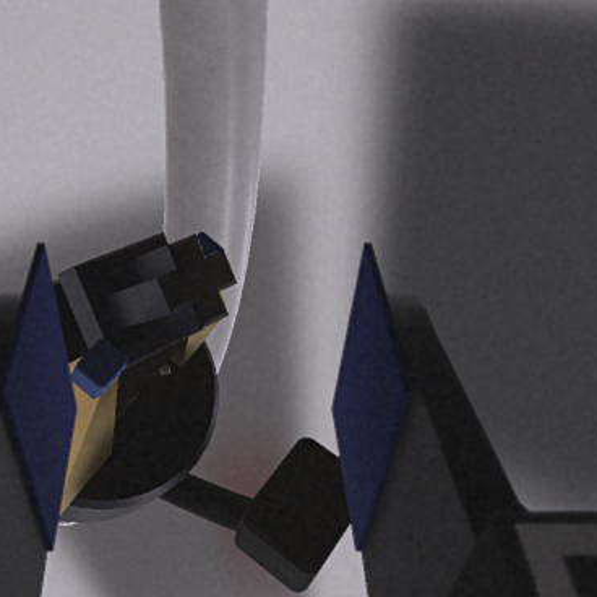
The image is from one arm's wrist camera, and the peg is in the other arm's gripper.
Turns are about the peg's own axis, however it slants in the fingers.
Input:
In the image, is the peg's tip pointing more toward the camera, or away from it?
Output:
Toward

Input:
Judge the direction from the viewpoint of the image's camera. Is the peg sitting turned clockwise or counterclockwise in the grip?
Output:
Clockwise
